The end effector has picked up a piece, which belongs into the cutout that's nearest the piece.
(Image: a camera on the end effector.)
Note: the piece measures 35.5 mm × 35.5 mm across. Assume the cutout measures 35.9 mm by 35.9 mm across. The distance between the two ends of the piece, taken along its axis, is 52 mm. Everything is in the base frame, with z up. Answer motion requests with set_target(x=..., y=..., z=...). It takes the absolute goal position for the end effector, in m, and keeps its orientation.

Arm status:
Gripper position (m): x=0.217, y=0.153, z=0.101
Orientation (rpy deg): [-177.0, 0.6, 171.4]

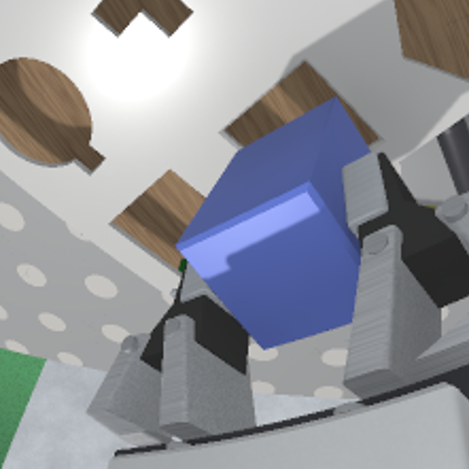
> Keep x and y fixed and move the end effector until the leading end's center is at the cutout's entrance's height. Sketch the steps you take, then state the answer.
Now at x=0.217, y=0.153, z=0.101
Move by x=0.000, y=0.000, z=-0.011
x: 0.217 + 0.000 = 0.217
y: 0.153 + 0.000 = 0.153
z: 0.101 - 0.011 = 0.090
So: set_target(x=0.217, y=0.153, z=0.090)
